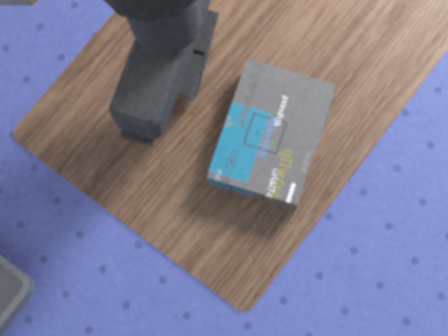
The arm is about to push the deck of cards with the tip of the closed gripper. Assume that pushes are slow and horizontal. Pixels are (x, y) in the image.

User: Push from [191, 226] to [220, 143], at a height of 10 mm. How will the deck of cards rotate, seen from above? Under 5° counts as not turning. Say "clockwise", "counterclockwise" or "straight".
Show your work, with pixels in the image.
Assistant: In the image, it goes mostly up.
The center of mass is at [271, 133].
The push's line passes left of the center of mass.
Pushing up, left of the center of mass, turns it clockwise.
Answer: clockwise
